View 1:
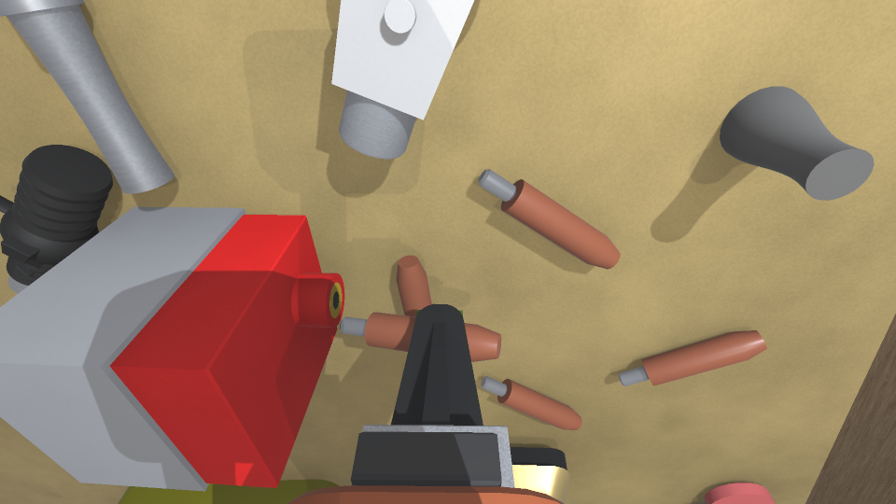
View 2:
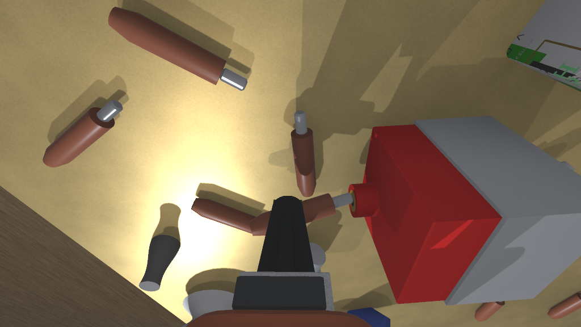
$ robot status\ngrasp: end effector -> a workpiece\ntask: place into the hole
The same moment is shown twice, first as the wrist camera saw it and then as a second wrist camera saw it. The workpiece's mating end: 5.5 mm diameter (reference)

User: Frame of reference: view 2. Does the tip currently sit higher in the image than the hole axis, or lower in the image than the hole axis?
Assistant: higher
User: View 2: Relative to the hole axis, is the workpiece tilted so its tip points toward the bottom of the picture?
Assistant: no
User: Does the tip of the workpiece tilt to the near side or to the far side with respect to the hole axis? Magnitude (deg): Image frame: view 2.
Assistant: far side, 4°
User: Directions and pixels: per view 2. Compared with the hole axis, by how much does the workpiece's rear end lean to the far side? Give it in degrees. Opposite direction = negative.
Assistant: -4
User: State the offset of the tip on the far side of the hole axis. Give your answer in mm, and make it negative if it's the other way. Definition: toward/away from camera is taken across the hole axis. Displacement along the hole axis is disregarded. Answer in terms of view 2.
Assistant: -7.9
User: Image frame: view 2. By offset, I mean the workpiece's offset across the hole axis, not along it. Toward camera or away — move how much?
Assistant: 7.9 mm away from the camera.
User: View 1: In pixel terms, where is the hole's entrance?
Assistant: (335, 300)
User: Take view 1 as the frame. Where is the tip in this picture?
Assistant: (342, 324)
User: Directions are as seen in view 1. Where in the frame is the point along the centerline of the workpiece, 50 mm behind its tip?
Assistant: (493, 345)
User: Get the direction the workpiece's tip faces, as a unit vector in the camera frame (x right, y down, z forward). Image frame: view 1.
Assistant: [-0.95, -0.07, 0.31]
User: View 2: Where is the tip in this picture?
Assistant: (351, 197)
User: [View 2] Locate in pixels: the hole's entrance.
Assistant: (352, 200)
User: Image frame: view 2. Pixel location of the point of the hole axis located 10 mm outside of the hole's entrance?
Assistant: (333, 202)
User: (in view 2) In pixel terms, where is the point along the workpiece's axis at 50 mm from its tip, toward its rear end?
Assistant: (254, 227)
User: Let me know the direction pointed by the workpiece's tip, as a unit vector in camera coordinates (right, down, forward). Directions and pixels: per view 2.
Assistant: [0.95, -0.27, 0.14]
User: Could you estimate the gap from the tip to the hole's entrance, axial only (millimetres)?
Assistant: 2.2 mm
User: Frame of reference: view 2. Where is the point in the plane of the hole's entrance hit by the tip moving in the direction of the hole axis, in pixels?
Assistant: (356, 196)
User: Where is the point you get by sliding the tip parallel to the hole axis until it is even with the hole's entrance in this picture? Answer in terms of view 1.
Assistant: (336, 324)
